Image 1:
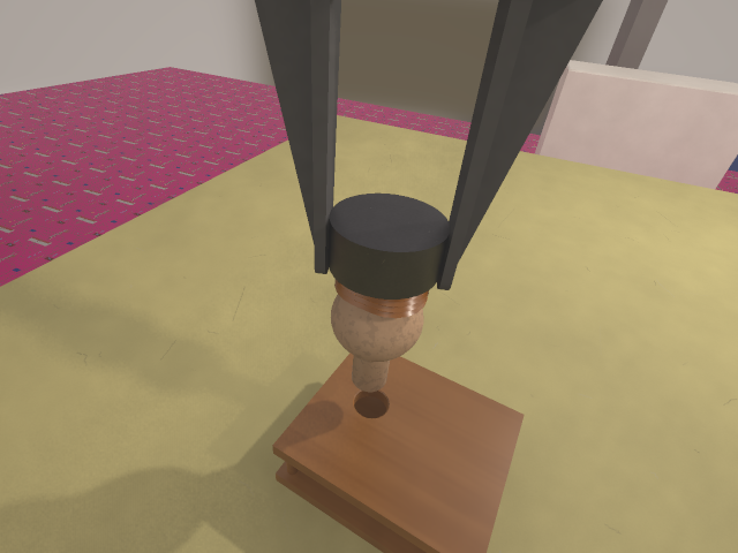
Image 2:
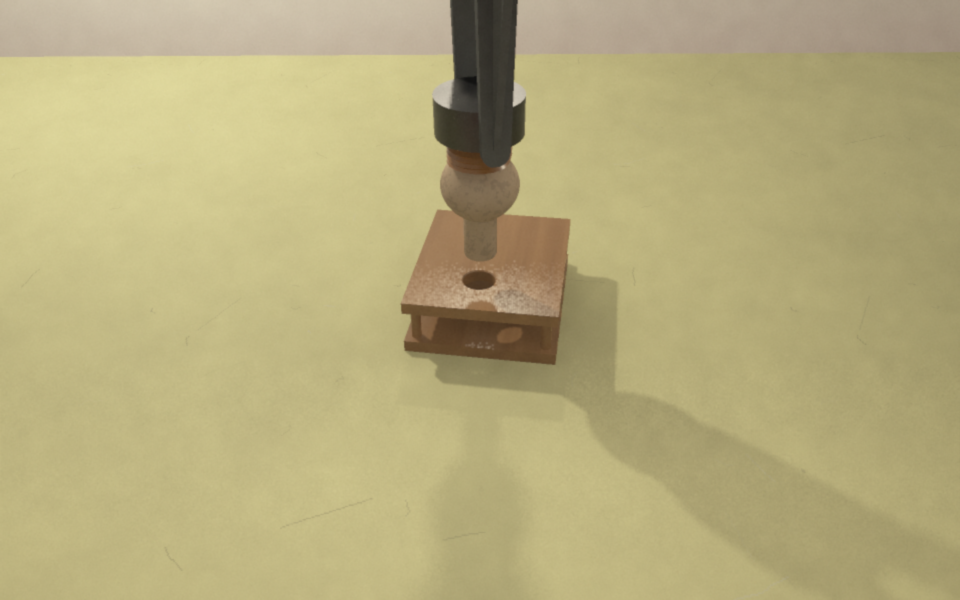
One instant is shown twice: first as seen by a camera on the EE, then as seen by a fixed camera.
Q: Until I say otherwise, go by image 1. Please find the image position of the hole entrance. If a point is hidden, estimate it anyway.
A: (371, 402)

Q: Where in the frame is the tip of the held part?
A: (369, 378)

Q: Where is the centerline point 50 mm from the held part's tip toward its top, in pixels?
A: (380, 290)

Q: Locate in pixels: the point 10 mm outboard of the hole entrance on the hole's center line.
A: (373, 389)

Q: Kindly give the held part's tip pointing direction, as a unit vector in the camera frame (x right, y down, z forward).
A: [-0.09, 0.80, 0.59]

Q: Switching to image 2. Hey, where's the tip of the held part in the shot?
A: (480, 252)

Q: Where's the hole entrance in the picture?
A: (479, 279)

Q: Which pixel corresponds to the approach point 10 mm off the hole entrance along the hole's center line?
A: (479, 262)

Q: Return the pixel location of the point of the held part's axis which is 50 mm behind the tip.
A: (479, 158)

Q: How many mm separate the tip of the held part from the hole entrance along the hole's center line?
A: 17.3 mm

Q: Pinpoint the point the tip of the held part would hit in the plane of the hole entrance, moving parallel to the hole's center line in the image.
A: (480, 282)

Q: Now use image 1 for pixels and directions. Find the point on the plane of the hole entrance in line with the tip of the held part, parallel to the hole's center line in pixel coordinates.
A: (365, 402)

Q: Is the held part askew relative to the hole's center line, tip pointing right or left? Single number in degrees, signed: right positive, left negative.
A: 0
